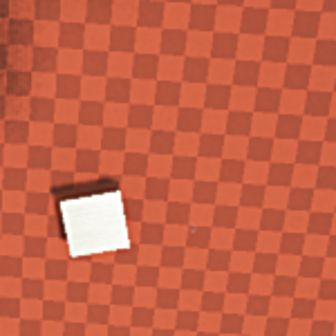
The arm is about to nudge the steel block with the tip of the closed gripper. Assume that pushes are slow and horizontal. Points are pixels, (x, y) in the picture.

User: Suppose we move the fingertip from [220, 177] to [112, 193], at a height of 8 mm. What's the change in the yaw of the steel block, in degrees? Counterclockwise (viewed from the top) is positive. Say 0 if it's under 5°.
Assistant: 14
